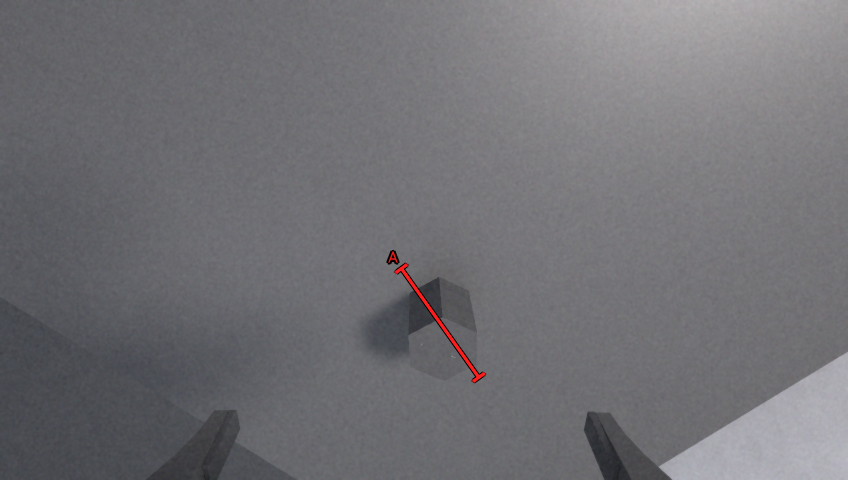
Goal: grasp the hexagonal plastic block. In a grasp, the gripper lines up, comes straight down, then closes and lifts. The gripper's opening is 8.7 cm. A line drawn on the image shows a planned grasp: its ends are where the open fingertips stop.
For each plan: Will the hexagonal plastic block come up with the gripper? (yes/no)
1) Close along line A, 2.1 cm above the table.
yes
